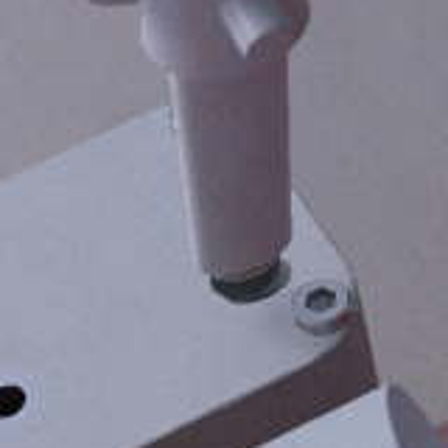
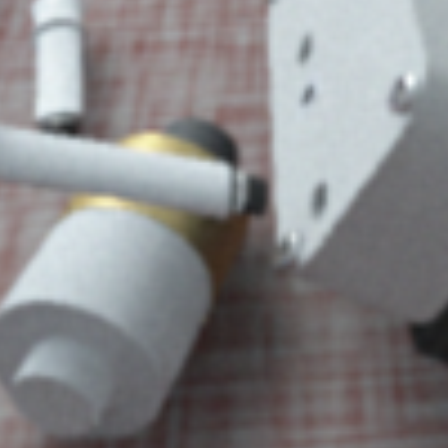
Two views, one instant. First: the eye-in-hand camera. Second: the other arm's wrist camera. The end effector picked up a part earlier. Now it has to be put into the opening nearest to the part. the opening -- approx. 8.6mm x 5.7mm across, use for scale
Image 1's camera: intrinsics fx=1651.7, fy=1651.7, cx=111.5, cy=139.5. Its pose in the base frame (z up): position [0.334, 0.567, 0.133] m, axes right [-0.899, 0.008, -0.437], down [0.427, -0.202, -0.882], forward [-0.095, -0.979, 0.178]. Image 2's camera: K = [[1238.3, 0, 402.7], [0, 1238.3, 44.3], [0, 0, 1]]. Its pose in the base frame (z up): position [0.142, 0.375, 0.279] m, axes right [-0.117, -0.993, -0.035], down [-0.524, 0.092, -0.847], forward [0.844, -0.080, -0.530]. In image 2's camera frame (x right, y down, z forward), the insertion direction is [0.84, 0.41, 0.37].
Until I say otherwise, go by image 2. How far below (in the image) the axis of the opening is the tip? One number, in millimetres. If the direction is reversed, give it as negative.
3
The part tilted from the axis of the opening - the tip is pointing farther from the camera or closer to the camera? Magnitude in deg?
4.6° closer
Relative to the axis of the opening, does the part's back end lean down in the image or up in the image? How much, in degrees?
12.5° down
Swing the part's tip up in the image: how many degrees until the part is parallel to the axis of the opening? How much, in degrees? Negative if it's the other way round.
-12.5
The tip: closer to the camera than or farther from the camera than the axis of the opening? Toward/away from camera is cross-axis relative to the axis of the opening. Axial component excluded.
Farther
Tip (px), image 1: (245, 275)
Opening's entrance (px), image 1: (258, 279)
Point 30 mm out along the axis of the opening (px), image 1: (206, 103)
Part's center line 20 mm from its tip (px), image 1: (238, 182)
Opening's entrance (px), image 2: (318, 202)
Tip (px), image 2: (264, 197)
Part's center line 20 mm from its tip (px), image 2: (147, 178)
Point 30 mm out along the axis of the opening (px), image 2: (156, 135)
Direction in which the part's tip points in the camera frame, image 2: [0.93, 0.20, 0.32]
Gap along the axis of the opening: 8 mm
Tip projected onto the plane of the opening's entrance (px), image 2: (303, 213)
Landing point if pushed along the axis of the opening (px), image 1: (257, 316)
